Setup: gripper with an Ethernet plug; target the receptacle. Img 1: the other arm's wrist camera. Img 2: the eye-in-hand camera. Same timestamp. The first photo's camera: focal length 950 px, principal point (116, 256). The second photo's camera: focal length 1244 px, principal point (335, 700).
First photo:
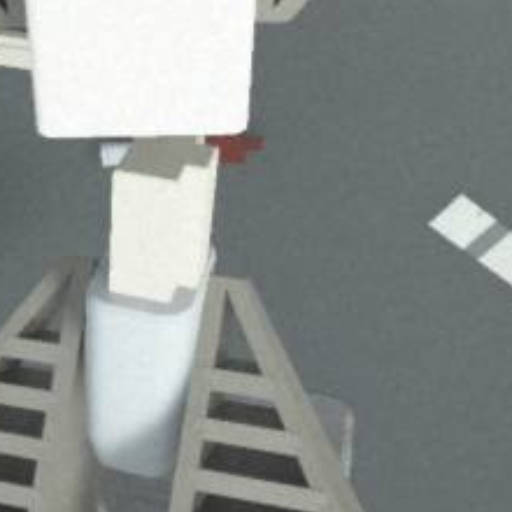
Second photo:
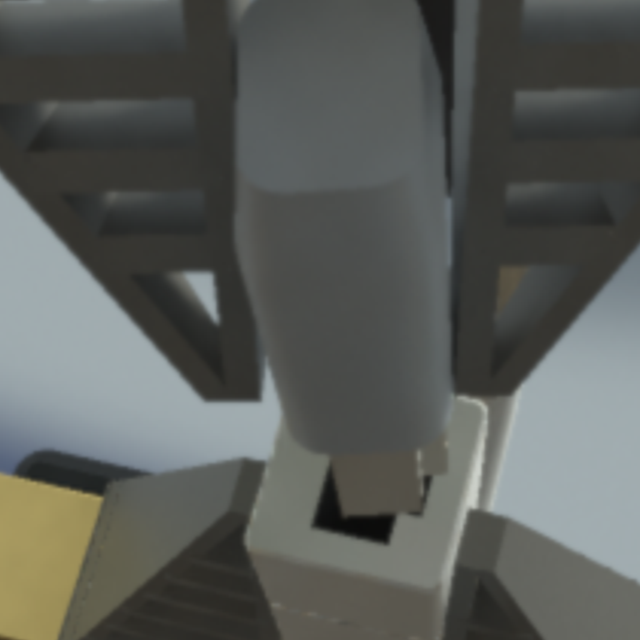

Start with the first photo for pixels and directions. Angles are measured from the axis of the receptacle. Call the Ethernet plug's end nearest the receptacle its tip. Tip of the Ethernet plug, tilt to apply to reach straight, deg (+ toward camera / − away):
3°

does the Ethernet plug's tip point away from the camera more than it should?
yes

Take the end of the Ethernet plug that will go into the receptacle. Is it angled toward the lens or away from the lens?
Away from the lens

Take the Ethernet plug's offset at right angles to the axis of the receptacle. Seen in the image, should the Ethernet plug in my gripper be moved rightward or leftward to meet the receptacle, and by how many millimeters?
Leftward, 2 mm

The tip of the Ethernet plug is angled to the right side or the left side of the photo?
It is angled to the right side.

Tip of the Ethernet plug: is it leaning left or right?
Right.

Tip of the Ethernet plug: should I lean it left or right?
Left.

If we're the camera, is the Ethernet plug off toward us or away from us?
away from us

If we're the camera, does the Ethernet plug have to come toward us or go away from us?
toward us
